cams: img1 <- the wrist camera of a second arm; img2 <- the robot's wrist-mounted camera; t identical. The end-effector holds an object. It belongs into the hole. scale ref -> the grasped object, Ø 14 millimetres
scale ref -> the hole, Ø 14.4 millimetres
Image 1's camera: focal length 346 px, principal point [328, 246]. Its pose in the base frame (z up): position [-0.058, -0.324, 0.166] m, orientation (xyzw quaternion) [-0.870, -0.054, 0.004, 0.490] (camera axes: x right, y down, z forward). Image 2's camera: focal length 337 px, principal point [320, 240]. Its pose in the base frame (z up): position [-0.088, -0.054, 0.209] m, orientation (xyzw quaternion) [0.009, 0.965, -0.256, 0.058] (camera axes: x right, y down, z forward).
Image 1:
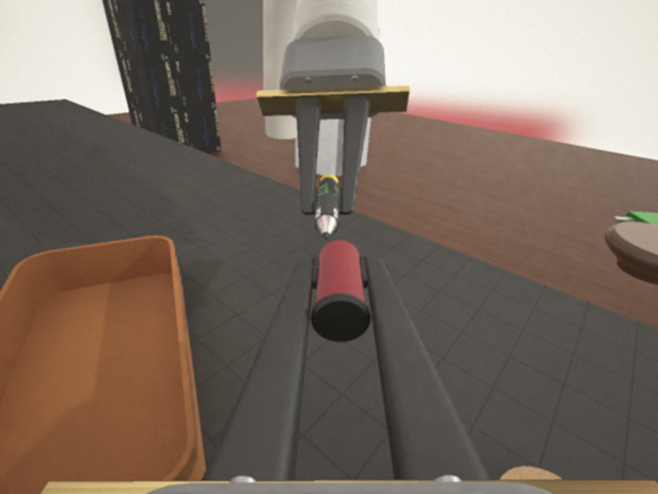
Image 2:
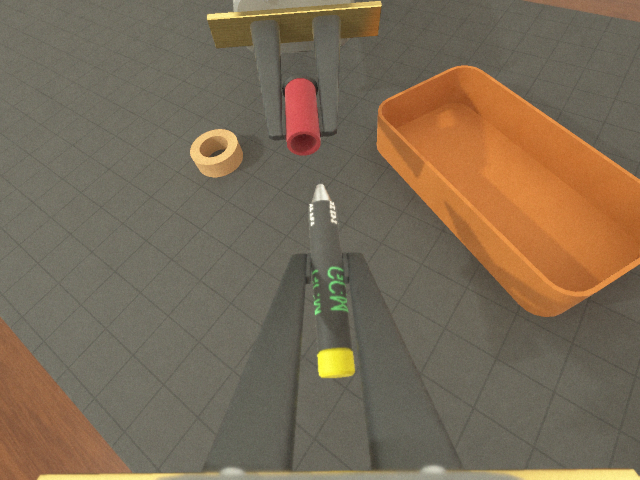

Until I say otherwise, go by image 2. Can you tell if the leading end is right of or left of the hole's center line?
right

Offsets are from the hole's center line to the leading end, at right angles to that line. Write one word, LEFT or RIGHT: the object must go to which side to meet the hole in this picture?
LEFT

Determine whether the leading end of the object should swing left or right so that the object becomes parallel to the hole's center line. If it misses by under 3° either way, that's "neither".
neither

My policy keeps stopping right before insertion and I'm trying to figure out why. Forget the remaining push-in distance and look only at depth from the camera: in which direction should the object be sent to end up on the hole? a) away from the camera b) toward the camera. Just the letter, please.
b

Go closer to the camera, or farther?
Closer.
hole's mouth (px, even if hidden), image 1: [339, 257]
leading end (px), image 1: [325, 238]
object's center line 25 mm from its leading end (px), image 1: [326, 219]
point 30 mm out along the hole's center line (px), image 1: [338, 229]
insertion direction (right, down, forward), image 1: [-0.01, 0.48, -0.88]
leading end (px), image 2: [319, 179]
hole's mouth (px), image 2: [303, 144]
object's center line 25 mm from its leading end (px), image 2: [323, 221]
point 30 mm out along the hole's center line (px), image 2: [306, 189]
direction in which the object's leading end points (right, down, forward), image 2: [-0.07, -0.89, 0.46]
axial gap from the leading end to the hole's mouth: 23.4 mm
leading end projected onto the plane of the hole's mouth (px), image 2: [316, 145]
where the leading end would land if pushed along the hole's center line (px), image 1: [324, 261]
